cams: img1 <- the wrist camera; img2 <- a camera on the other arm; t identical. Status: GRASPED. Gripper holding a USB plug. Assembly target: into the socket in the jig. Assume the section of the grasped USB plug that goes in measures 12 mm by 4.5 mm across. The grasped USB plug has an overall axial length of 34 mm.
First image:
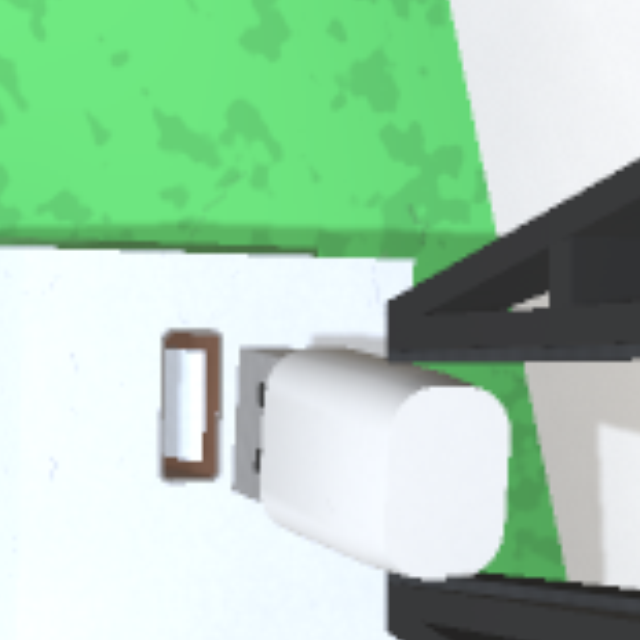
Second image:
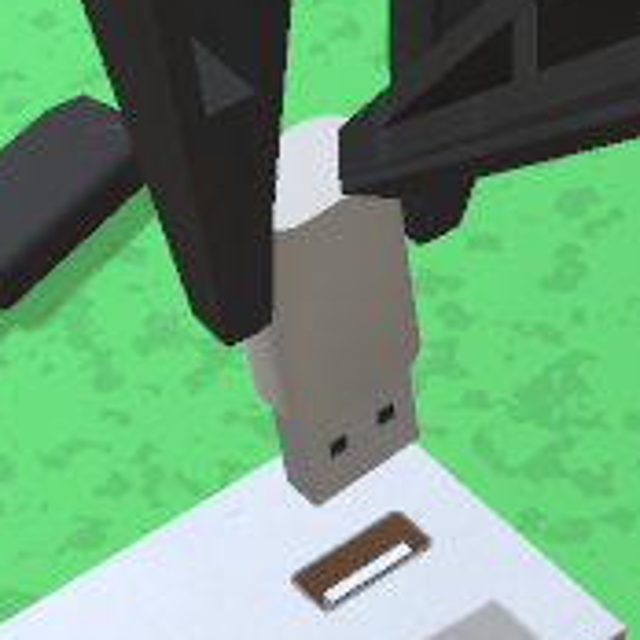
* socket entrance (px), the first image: [191, 406]
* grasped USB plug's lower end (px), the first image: [259, 418]
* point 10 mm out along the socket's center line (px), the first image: [240, 413]
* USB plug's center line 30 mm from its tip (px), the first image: [421, 474]
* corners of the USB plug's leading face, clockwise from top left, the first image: [238, 345], [288, 346], [280, 490], [230, 491]
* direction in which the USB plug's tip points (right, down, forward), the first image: [-0.46, -0.12, 0.88]
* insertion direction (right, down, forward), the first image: [-0.51, -0.06, 0.86]
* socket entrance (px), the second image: [362, 560]
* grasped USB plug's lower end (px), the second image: [354, 460]
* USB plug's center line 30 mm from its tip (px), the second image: [308, 210]
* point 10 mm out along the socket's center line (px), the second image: [358, 488]
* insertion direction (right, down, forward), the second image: [0.02, 0.63, 0.78]
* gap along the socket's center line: 13.9 mm
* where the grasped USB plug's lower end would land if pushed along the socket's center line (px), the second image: [359, 561]
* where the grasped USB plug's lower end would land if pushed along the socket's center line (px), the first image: [190, 408]
